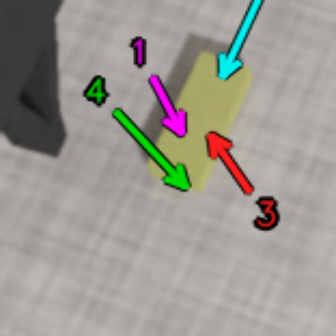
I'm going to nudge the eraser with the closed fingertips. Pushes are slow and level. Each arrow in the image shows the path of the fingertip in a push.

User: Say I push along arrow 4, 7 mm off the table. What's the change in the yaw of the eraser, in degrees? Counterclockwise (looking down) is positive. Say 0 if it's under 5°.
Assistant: 38
